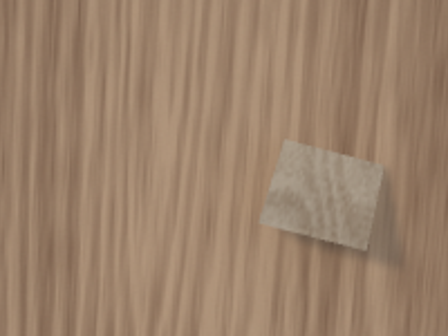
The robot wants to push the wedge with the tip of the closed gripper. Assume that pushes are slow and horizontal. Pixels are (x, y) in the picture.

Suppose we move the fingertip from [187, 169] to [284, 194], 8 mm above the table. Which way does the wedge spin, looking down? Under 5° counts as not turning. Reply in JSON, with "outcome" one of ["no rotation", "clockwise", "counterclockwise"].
{"outcome": "no rotation"}
